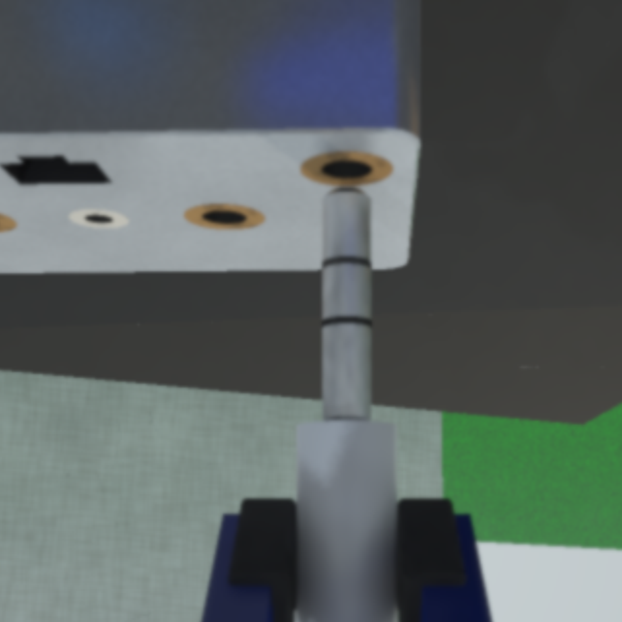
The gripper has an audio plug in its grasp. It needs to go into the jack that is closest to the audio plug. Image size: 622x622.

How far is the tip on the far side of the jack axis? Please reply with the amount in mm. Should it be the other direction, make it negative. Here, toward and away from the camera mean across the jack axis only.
3
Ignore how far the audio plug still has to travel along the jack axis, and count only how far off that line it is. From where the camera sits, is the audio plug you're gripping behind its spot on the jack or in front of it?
Behind
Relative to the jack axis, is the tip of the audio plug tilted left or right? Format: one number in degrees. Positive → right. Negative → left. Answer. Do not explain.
0
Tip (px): [346, 192]
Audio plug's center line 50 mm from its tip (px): [346, 581]
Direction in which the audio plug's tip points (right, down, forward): [0.00, -1.00, 0.00]
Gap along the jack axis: 2 mm
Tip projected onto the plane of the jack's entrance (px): [346, 179]
